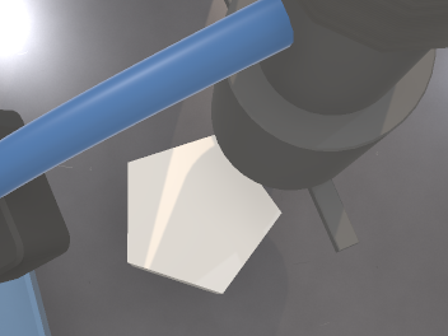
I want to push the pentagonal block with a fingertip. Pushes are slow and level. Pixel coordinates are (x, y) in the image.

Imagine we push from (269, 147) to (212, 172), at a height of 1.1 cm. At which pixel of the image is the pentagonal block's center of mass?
(195, 217)

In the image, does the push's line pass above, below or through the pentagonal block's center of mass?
Above it

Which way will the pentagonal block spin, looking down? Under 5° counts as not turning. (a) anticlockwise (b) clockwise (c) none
a
